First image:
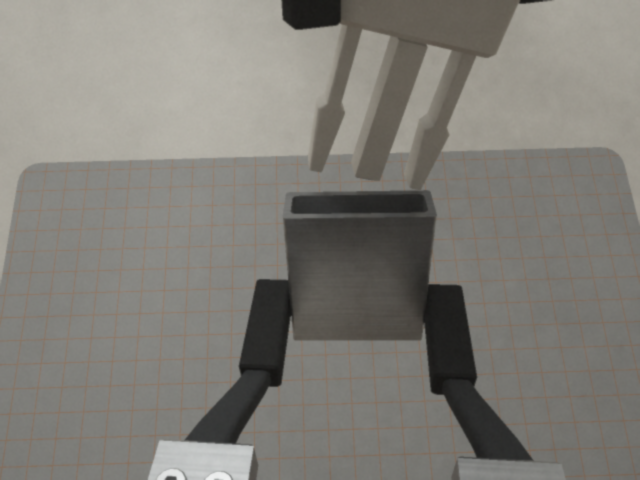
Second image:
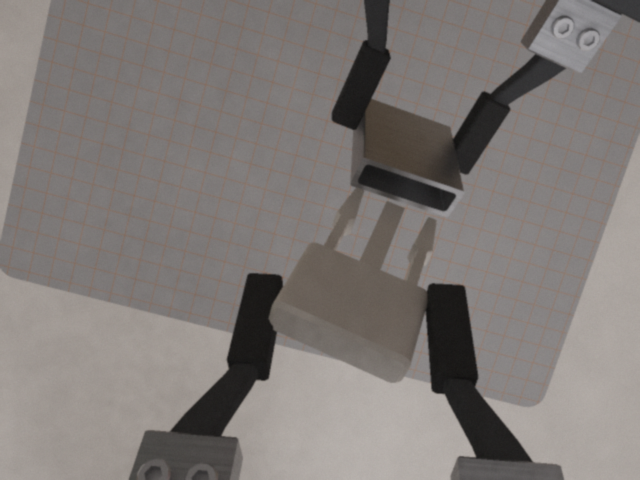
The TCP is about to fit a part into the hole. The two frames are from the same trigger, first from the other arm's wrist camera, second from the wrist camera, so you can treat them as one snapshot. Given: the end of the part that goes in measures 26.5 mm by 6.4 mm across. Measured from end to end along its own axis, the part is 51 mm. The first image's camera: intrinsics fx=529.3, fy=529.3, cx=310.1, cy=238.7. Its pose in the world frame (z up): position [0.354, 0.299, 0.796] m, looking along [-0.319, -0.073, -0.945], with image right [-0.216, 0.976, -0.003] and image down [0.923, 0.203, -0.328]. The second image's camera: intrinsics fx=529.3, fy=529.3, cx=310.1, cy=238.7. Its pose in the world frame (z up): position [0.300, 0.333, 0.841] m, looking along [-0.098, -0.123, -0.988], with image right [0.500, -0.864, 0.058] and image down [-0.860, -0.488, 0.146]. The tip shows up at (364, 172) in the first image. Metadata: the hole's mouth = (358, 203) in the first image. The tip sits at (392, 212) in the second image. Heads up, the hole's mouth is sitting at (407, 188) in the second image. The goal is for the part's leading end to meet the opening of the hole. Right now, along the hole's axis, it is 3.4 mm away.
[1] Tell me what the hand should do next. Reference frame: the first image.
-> Swing the part's tail end 16 degrees left, pivoting on its tip. Twist it 6 degrees clockwise, as seen from its tail end. Move the part 1.1 mm left and 6.6 mm to the near side. Then slide it straight in.
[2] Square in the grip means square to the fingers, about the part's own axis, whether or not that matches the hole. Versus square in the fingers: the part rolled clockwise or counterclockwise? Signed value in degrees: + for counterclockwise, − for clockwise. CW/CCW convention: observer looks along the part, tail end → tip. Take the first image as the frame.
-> -14
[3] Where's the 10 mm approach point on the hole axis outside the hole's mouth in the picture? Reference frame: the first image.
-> (359, 159)
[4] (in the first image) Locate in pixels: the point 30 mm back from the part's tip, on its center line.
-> (414, 25)
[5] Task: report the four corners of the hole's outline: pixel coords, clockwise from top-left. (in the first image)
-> (292, 195), (424, 193), (428, 212), (290, 214)
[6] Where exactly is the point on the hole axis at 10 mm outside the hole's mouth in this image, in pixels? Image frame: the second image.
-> (408, 211)
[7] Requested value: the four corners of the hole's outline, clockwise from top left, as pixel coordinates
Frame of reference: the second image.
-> (366, 163), (457, 194), (445, 212), (356, 182)
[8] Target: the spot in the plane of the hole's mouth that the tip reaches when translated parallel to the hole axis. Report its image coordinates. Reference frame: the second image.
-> (392, 204)
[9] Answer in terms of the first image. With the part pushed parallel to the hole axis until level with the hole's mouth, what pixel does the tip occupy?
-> (364, 187)
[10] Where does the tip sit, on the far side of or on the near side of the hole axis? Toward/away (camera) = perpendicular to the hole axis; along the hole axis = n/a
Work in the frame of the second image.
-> Far side
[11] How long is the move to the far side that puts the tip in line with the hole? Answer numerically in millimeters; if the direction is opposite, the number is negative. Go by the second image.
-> -5.1
